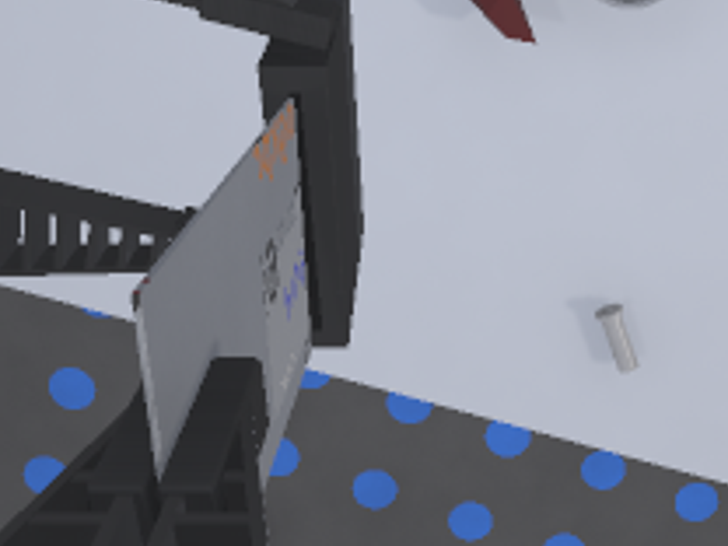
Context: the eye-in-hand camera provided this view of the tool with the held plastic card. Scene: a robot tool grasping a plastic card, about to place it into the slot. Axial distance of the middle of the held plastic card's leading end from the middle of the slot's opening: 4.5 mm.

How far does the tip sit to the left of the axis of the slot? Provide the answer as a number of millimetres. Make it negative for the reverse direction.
0.6
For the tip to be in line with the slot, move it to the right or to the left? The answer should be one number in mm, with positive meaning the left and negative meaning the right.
-0.6
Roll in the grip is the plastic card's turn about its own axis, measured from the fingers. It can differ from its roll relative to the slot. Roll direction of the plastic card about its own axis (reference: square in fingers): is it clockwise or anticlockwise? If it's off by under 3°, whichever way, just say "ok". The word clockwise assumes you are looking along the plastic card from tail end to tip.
ok
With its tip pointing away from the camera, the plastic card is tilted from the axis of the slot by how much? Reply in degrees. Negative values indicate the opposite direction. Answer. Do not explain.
8.3
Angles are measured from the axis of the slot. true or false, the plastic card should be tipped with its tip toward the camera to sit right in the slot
true
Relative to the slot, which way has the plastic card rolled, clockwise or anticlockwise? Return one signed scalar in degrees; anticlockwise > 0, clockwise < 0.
0.0
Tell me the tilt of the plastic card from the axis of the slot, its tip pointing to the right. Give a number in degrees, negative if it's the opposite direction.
4.9
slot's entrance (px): (306, 220)
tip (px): (301, 231)
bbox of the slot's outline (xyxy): [288, 93, 322, 330]
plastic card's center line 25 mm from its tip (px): (275, 284)
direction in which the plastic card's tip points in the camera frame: [-0.02, -0.37, 0.93]
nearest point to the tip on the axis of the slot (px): (303, 232)
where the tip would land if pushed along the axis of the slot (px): (303, 220)
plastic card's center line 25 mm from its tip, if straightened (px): (283, 304)
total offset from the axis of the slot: 0.6 mm
